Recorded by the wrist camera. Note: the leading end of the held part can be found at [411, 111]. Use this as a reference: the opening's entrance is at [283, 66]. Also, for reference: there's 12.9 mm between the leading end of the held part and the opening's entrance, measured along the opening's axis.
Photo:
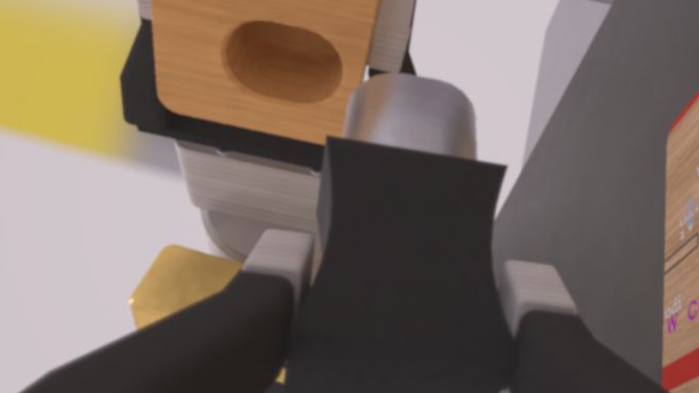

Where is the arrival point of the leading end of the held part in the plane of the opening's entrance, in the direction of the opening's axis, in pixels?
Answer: [414, 80]
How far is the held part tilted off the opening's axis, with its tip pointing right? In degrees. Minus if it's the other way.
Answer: -3
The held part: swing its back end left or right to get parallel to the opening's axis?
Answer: Left
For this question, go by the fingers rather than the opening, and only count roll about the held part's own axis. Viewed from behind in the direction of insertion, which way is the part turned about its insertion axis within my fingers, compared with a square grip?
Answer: Clockwise
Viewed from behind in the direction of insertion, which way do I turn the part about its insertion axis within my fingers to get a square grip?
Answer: Anticlockwise
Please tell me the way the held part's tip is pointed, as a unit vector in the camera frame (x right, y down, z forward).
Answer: [0.10, -0.74, 0.66]
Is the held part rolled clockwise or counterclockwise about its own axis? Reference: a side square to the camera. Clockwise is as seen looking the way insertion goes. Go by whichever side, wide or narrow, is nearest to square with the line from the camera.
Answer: Clockwise
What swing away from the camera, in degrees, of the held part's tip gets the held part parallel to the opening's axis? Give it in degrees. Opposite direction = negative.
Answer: 4
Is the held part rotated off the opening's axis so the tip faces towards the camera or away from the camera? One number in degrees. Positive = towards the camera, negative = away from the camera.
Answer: 4
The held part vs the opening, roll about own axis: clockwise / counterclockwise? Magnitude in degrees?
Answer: Counterclockwise, 1°
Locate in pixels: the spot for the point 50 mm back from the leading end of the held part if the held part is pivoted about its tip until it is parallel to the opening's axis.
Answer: [390, 278]
